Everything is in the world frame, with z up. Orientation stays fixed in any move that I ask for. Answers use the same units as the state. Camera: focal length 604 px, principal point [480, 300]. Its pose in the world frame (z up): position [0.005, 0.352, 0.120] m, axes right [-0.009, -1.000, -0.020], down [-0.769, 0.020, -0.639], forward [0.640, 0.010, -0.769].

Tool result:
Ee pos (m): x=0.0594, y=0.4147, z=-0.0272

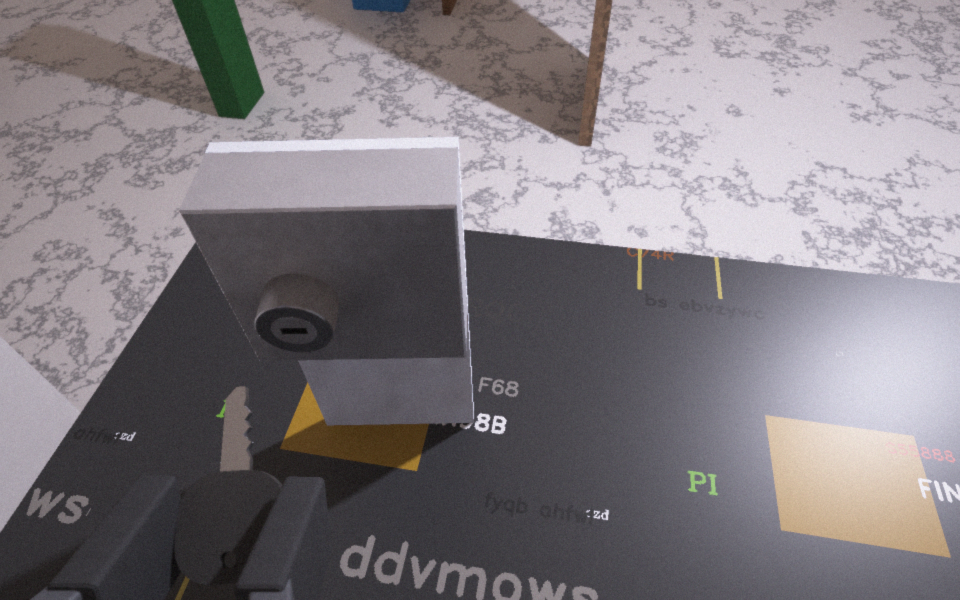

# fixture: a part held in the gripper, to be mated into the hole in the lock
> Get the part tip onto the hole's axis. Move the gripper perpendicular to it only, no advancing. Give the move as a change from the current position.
x=0.0000, y=-0.0074, z=-0.0066
